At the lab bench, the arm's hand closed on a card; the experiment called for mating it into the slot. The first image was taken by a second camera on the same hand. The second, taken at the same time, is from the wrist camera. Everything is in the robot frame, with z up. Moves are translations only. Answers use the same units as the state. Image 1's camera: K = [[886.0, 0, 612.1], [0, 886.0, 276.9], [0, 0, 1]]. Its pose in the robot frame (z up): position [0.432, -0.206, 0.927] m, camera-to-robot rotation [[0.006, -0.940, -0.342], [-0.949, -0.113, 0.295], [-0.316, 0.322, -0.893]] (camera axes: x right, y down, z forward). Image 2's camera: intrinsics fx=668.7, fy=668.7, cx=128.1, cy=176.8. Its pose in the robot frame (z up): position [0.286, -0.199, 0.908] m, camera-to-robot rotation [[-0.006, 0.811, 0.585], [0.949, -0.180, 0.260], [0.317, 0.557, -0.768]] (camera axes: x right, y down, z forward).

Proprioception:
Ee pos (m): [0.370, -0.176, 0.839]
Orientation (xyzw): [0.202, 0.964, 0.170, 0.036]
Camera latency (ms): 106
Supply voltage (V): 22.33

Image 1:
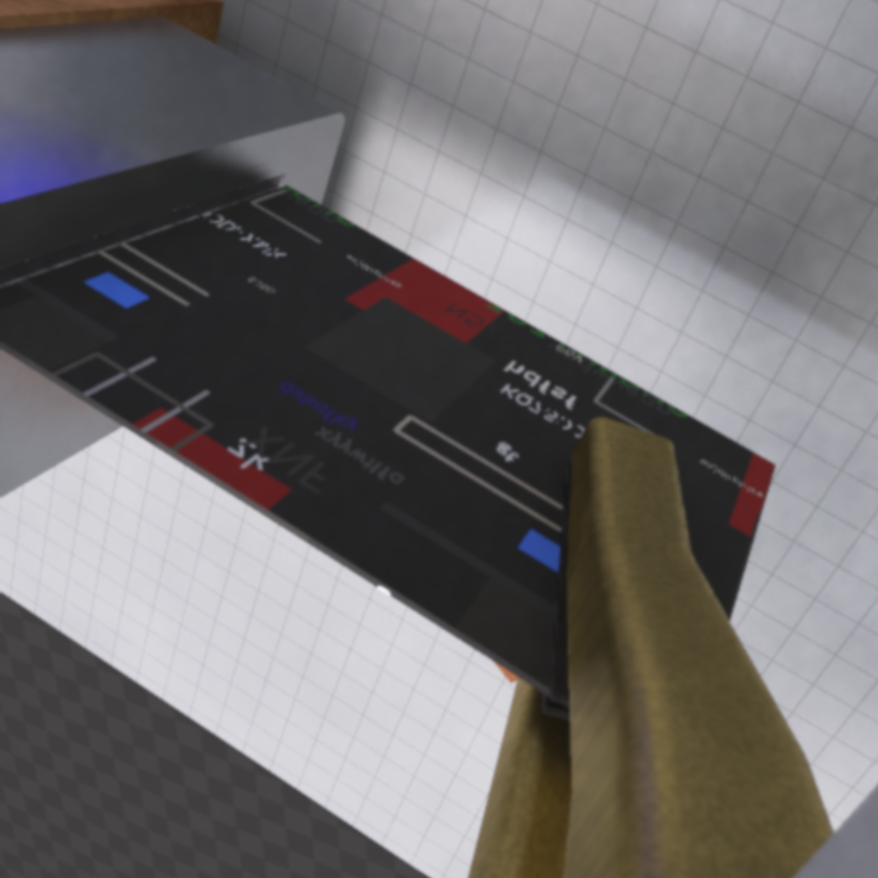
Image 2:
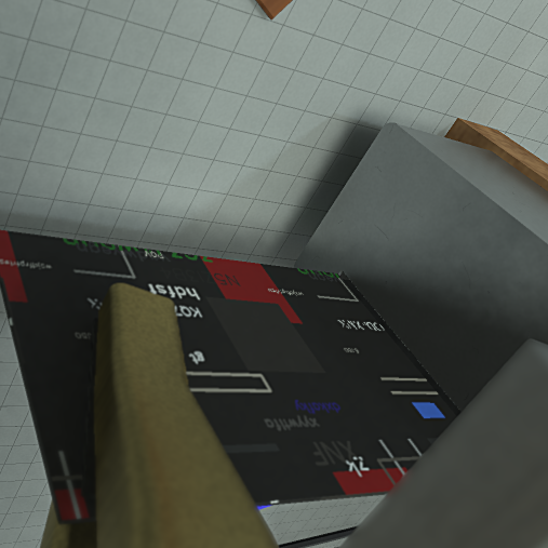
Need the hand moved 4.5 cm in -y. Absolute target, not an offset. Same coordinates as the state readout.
[0.370, -0.221, 0.839]

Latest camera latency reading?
106 ms
